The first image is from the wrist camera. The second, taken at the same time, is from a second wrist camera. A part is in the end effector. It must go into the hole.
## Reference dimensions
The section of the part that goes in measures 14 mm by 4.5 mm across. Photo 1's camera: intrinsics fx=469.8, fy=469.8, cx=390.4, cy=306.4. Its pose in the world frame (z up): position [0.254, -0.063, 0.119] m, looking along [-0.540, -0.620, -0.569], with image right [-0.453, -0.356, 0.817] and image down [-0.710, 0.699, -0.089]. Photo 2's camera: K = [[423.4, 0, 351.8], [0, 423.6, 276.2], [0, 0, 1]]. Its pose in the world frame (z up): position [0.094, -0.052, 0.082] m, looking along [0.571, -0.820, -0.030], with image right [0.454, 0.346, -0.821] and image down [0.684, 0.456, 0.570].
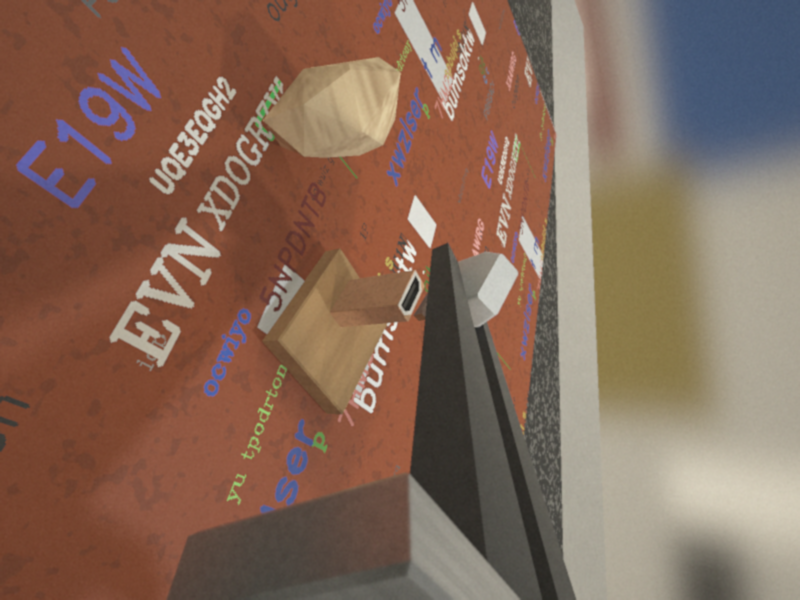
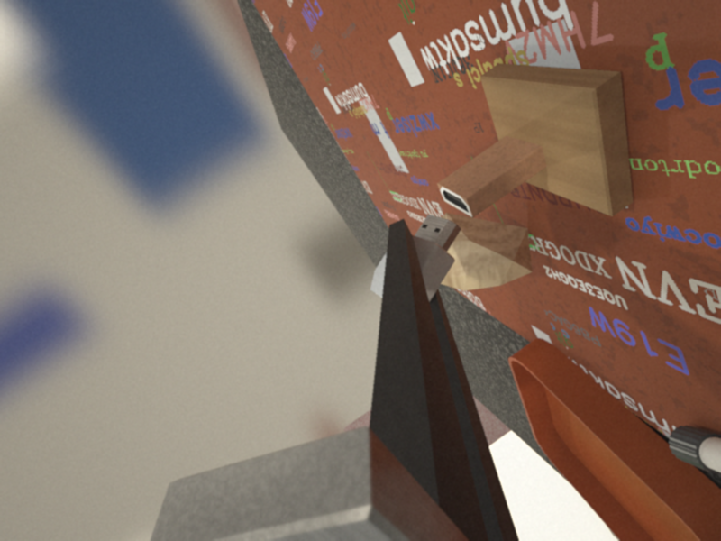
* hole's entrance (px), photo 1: x=411, y=295
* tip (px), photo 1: x=428, y=303
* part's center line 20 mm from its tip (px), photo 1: x=471, y=291
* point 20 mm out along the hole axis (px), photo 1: x=466, y=288
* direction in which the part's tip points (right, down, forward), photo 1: [-0.53, 0.16, 0.83]
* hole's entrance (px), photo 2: x=454, y=200
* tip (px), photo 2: x=442, y=220
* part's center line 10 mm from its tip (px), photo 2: x=425, y=247
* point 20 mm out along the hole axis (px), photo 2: x=404, y=235
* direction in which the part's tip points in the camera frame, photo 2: [0.54, -0.84, 0.02]
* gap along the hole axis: 8.2 mm
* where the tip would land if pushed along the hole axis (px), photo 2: x=463, y=205
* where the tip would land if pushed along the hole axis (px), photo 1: x=405, y=305
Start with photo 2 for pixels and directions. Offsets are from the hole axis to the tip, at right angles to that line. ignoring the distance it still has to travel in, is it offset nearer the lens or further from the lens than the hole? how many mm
nearer the lens, 4.2 mm
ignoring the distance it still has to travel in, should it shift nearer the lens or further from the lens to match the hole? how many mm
further from the lens, 4.2 mm
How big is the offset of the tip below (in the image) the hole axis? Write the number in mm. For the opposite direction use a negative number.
3.1
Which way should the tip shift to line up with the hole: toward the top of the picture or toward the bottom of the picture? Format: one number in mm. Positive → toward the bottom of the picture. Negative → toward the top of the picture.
-3.1
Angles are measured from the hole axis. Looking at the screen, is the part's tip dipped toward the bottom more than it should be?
No
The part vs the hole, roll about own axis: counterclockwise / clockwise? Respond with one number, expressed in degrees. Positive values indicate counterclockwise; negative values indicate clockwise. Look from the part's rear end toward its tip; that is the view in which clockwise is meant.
1.3
